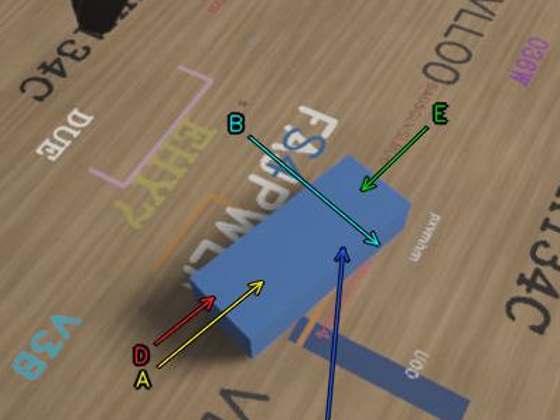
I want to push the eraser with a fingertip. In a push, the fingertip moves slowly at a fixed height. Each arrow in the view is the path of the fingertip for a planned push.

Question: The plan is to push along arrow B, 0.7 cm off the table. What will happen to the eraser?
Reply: It slides, and turns clockwise by about 45° (seen from above).
